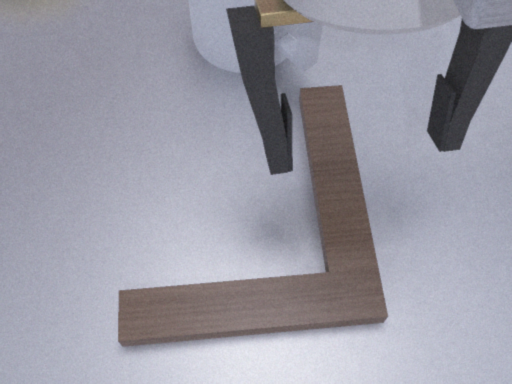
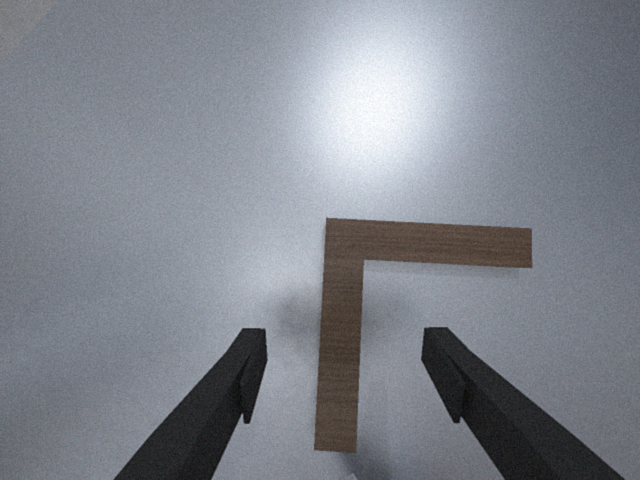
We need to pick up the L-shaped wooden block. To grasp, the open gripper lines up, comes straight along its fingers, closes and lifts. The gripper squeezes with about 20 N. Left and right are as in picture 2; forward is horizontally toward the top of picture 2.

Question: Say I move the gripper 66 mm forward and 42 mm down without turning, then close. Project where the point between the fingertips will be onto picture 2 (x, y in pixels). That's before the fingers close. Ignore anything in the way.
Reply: [338, 221]

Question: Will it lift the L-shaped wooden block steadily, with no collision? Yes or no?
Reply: No
